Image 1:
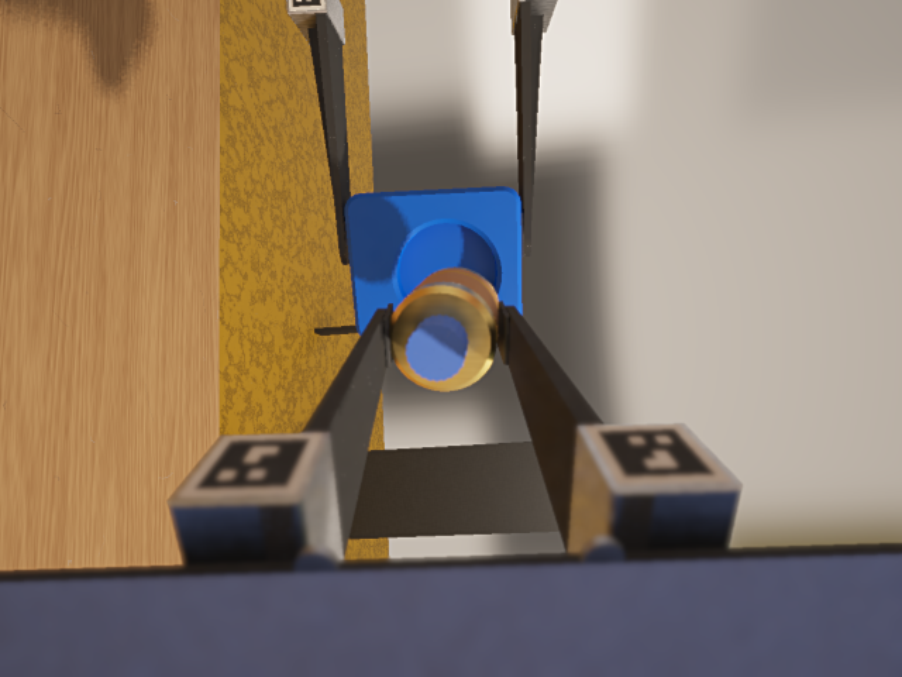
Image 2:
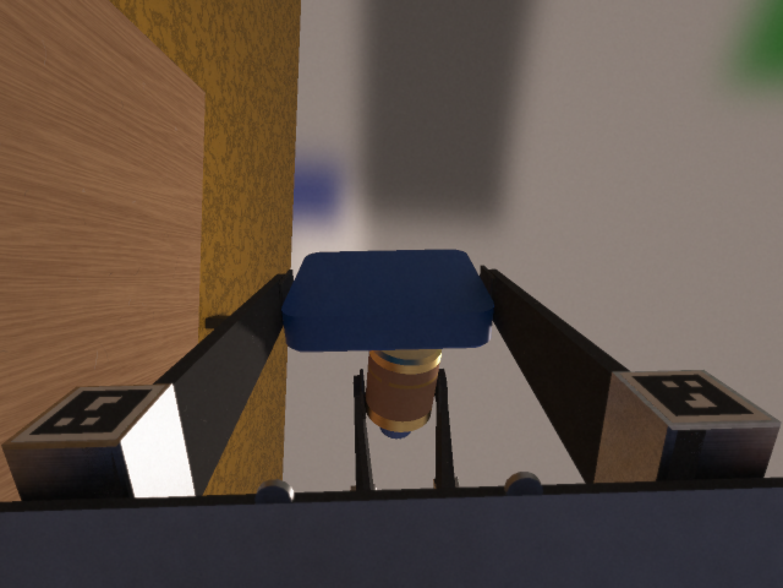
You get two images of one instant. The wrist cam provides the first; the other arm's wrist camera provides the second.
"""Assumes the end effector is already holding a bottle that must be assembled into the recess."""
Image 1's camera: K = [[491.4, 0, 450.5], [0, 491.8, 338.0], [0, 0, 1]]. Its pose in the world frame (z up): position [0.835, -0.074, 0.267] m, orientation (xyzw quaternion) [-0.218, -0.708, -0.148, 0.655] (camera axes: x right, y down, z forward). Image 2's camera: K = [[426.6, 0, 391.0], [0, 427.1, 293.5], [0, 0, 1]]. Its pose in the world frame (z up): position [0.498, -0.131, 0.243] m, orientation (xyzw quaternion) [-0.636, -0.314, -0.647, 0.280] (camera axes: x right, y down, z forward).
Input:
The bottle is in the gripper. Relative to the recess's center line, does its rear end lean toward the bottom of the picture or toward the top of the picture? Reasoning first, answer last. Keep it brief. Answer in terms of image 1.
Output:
Leading end at [456, 310]
50 mm back along its center line: [438, 346]
If it were straight, that would be at [454, 342]
The difference has a component of 4.5 px toward the bottom of the picture
At about 3.06 px/mm, that's 4.5 / 3.06 = 1.5 mm
Its rear end leans asin(1.5 / 50) = 2° that way, so its leading end points toward the top of the picture
Answer: Down
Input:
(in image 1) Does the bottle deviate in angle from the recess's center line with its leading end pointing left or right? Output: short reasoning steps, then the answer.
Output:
Leading end at [456, 310]
50 mm back along its center line: [438, 346]
If it were straight, that would be at [454, 342]
The difference has a component of 16.0 px left
At about 3.17 px/mm, that's 16.0 / 3.17 = 5.0 mm
Its rear end leans asin(5.0 / 50) = 6° that way, so its leading end points right
Answer: Right
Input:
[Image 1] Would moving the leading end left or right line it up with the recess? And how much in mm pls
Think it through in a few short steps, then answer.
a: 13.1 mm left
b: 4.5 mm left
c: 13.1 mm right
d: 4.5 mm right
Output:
Leading end at [456, 310], recess at [446, 275]
Gap along the axis ≈ 24.9 mm
Pushed straight in, it lands at [456, 299]
Its miss has a component of 9.9 px right
Scale that way ≈ 2.18 px/mm
Offset = 9.9 / 2.18 = 4.5 mm
Answer: b
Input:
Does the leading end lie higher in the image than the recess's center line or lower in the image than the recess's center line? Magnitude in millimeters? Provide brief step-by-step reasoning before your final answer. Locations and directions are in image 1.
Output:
Leading end at [456, 310], recess at [446, 275]
Gap along the axis ≈ 24.9 mm
Pushed straight in, it lands at [456, 299]
Its miss has a component of 24.1 px toward the bottom of the picture
Scale that way ≈ 2.16 px/mm
Offset = 24.1 / 2.16 = 11.2 mm
Answer: 11.2 mm lower
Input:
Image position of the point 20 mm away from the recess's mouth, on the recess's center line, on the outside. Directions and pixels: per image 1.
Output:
[445, 281]
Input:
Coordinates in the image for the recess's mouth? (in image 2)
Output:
[398, 306]
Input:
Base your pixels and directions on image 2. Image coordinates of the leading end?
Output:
[406, 340]
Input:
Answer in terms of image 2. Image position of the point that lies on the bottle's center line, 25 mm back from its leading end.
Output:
[401, 380]
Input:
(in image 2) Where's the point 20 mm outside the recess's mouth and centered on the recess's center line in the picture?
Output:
[399, 344]
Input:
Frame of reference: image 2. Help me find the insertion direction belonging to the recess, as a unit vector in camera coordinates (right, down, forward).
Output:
[-0.01, -0.90, -0.43]
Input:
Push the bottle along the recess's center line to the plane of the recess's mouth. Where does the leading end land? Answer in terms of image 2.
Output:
[406, 295]
